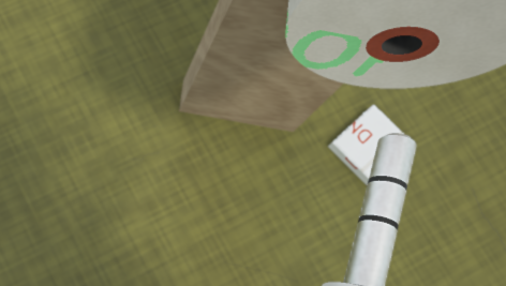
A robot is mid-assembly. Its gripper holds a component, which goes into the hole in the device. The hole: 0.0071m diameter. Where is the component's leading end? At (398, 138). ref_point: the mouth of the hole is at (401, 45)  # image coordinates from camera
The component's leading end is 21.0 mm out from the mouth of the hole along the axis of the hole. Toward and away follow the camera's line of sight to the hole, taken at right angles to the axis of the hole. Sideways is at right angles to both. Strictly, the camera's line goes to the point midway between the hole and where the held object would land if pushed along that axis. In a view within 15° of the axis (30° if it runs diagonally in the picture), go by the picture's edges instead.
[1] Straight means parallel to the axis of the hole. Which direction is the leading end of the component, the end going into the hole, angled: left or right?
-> right

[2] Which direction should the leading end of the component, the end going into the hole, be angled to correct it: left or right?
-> left

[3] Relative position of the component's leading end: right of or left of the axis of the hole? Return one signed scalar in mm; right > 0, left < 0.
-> 0.1

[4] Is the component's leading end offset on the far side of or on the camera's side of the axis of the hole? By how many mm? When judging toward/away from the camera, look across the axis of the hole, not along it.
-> 3.0 mm to the camera's side

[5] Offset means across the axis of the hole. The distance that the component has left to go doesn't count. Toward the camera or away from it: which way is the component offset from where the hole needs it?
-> Toward

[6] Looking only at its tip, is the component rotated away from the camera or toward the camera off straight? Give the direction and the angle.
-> Away from the camera, 5°

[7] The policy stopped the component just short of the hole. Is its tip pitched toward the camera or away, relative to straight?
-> Its tip is pitched away from the camera.

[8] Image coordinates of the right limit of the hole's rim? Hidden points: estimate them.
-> (422, 43)

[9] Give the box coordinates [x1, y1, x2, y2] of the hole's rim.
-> [381, 34, 422, 54]

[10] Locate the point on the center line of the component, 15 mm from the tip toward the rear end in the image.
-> (380, 214)

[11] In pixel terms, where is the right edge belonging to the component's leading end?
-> (411, 140)

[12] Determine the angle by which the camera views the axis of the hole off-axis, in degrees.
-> 59

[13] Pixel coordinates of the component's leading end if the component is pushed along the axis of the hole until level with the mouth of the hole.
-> (402, 36)

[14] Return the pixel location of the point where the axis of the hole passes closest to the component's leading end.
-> (396, 145)
